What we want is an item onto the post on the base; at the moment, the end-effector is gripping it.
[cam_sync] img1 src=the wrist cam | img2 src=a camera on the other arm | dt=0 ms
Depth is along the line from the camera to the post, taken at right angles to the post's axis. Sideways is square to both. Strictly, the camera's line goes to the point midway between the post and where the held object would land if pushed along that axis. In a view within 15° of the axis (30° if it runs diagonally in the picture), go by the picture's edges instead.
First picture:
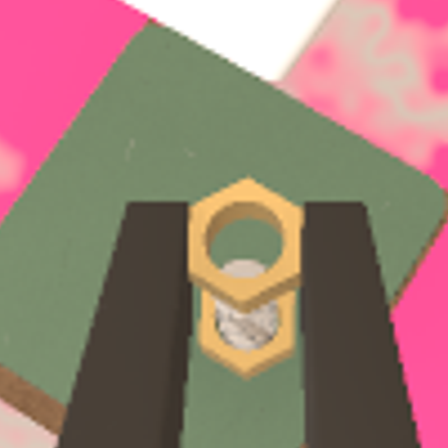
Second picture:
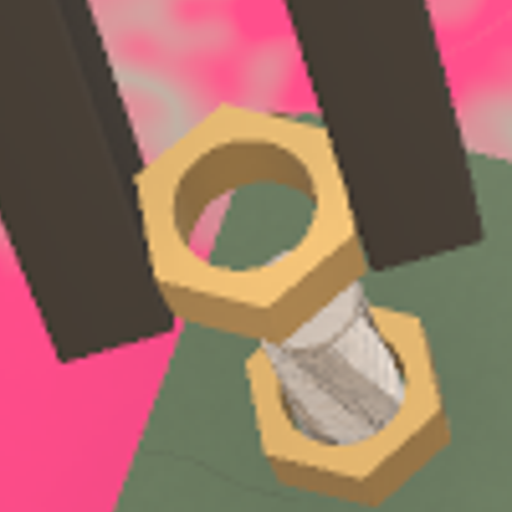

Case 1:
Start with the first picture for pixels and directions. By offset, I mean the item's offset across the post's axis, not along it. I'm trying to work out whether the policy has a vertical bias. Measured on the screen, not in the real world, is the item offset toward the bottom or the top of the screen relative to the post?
Top
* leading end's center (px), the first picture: (248, 255)
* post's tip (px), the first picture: (242, 287)
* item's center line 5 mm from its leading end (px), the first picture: (244, 239)
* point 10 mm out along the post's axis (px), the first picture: (239, 259)
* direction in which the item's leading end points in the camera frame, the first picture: [0.05, 0.29, 0.96]
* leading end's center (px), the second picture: (260, 245)
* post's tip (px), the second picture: (303, 298)
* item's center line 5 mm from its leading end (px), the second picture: (245, 205)
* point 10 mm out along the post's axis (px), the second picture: (269, 222)
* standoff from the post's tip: 9.1 mm
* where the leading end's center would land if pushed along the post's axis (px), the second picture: (291, 313)
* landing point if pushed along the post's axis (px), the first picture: (251, 280)
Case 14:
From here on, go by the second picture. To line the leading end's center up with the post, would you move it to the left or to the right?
right
